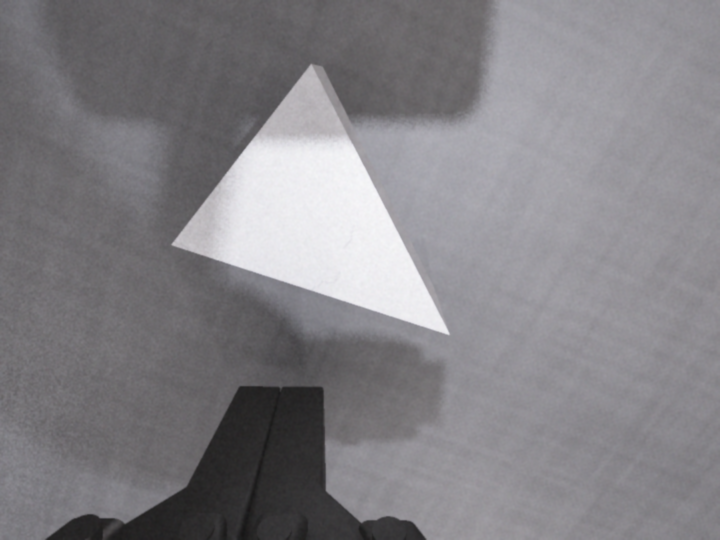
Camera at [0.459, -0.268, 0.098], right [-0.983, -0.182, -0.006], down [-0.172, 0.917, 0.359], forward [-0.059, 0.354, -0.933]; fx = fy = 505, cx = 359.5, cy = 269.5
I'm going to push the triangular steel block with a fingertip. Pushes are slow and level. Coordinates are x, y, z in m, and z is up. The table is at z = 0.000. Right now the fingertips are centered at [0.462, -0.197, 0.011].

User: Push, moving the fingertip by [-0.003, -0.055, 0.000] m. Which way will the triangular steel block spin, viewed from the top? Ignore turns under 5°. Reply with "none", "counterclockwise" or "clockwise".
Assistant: counterclockwise

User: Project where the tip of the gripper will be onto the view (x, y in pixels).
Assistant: [343, 175]

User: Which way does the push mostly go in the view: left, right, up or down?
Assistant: up

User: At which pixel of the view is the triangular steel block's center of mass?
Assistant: [319, 207]
